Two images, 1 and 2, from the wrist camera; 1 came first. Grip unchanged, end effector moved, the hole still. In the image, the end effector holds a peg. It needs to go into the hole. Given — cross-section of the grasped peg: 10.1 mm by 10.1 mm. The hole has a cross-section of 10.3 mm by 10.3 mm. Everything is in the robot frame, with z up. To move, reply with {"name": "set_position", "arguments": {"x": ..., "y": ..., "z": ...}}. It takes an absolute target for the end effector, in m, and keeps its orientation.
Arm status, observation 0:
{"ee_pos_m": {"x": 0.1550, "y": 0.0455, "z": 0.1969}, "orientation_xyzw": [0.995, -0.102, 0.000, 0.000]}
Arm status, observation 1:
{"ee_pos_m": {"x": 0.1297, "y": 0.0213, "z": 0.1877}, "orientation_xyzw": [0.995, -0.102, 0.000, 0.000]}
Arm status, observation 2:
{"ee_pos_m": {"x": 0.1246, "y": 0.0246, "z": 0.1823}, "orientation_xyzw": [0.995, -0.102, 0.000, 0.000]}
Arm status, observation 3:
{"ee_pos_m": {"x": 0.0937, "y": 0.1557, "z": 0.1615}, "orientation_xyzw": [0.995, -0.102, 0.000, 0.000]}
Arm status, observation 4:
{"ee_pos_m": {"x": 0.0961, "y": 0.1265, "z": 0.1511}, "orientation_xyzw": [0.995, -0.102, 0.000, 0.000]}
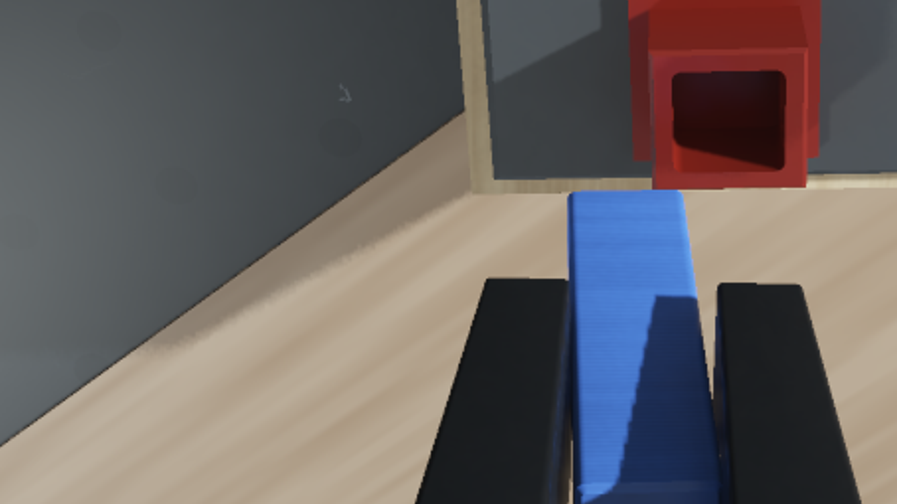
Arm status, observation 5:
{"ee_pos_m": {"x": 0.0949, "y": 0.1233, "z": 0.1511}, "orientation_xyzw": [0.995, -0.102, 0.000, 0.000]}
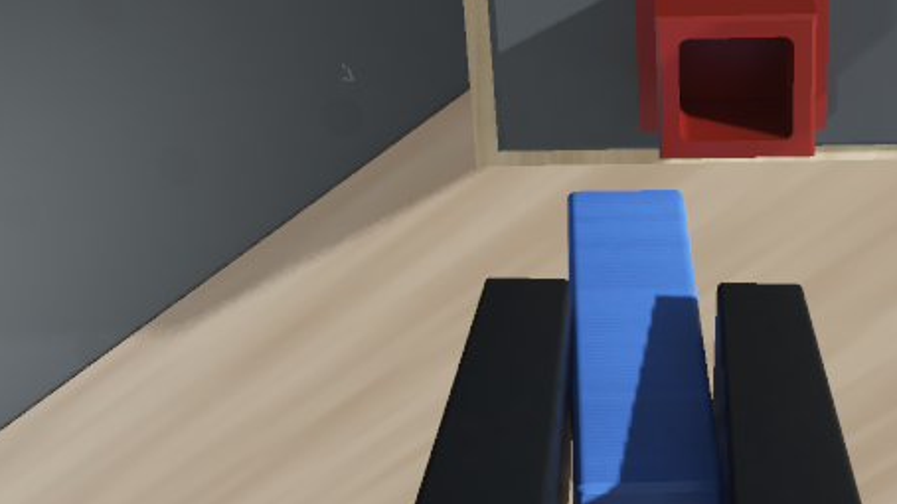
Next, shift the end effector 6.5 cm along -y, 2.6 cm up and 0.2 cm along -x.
{"name": "set_position", "arguments": {"x": 0.0929, "y": 0.0583, "z": 0.1771}}
